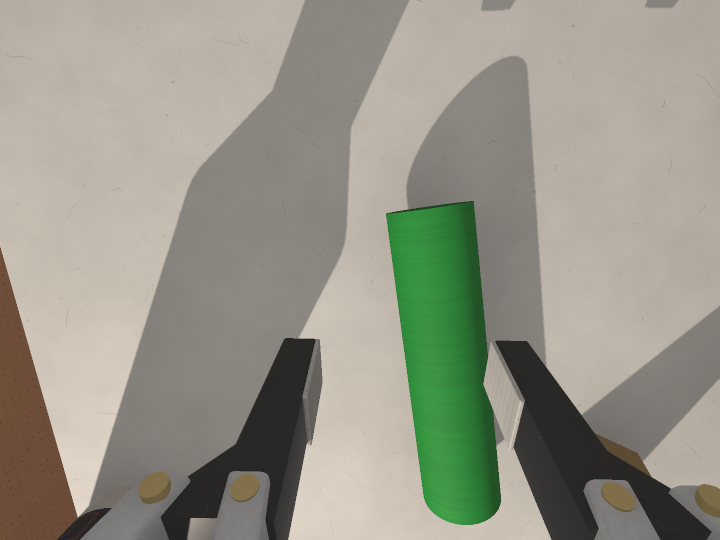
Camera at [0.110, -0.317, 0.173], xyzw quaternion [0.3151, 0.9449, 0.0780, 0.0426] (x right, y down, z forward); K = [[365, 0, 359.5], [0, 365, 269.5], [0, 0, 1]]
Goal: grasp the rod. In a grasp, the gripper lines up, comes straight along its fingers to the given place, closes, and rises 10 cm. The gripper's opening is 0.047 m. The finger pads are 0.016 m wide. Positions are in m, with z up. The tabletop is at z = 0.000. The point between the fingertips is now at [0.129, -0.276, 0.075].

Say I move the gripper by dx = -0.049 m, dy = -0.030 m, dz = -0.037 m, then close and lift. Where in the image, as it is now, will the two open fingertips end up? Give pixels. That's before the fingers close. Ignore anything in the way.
[389, 178] and [521, 178]

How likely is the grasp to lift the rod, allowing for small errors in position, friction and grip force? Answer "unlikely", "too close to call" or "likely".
unlikely

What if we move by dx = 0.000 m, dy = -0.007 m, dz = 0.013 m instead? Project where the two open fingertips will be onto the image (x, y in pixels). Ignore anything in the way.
[298, 362] and [488, 365]

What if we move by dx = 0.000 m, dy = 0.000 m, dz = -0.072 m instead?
[341, 298] and [440, 299]
